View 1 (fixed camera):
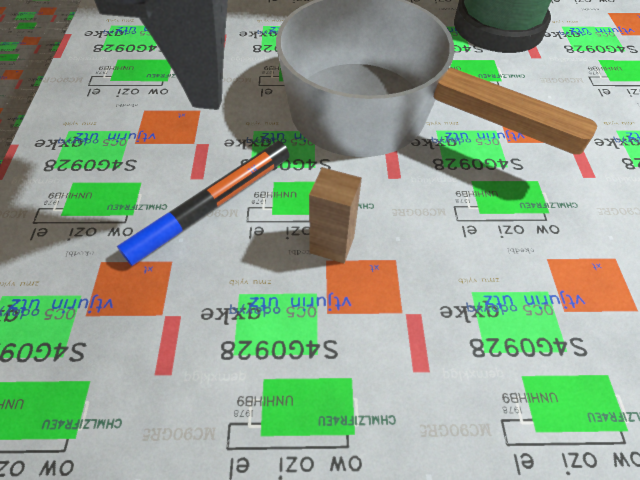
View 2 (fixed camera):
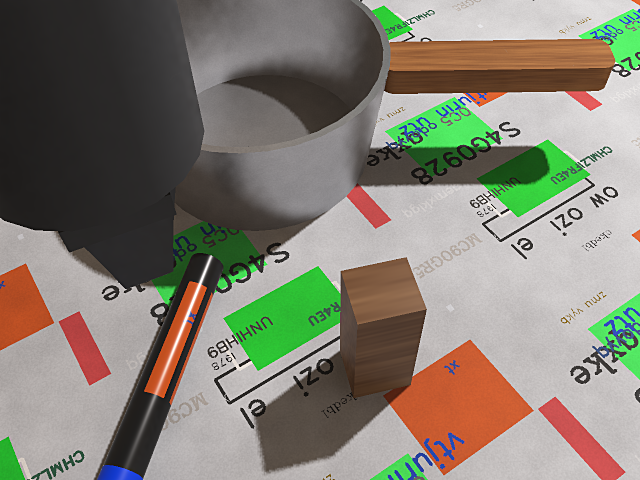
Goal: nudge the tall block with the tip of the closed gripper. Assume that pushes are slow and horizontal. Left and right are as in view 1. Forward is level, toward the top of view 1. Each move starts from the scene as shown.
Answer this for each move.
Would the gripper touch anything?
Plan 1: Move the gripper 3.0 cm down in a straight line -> No.
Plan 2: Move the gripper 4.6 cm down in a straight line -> No.
